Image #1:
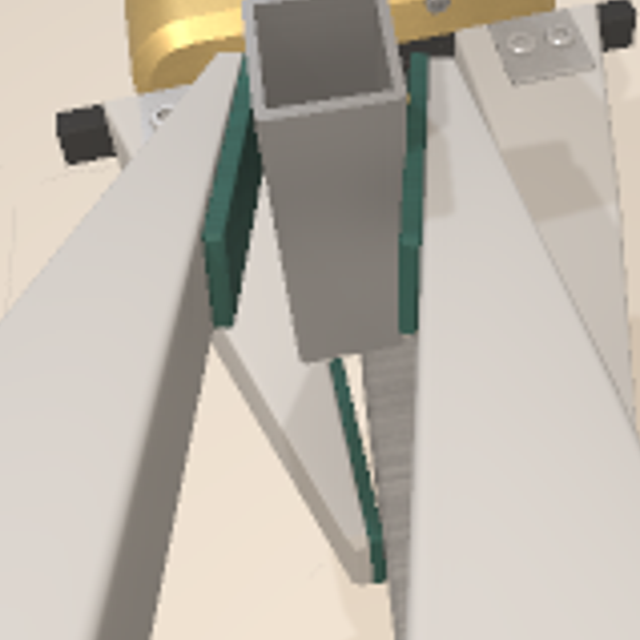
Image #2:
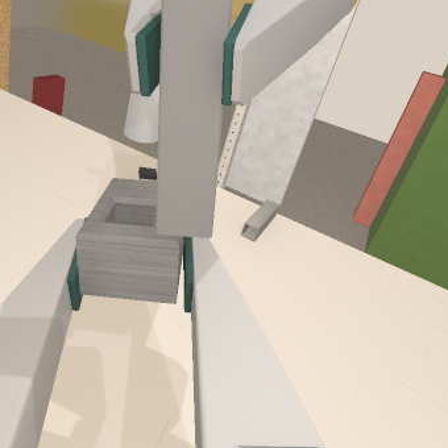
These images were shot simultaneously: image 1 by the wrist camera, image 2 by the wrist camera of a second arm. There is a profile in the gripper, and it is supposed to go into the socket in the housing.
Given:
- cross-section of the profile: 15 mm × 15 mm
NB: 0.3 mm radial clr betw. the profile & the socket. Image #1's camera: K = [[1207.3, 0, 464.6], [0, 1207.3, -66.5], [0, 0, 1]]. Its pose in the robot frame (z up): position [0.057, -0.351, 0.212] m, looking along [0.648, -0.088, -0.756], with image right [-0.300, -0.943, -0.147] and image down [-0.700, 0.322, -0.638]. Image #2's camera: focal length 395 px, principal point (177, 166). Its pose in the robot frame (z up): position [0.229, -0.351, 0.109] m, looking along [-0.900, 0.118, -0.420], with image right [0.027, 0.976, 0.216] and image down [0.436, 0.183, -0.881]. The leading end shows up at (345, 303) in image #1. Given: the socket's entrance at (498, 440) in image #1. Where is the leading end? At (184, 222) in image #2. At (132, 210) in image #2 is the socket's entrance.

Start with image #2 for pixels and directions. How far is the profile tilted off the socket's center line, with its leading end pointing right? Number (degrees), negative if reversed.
0
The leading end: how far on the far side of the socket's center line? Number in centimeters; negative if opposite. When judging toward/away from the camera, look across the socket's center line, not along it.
-2.22
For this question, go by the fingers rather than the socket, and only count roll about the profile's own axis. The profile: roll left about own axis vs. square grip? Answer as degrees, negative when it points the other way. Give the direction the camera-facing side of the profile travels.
-13
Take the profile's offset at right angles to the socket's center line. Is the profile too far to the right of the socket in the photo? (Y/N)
Y
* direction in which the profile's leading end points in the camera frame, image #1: [-0.04, 0.63, 0.78]
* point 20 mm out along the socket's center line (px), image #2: (132, 154)
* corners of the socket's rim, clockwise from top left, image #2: (114, 198), (158, 202), (151, 224), (103, 219)
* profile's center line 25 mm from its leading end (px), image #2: (189, 136)
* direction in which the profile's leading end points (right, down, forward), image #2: [-0.04, 0.93, 0.36]
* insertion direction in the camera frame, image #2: [-0.05, 0.93, 0.36]
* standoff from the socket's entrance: 0.84 cm
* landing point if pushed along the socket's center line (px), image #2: (183, 248)
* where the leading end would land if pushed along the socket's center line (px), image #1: (347, 325)
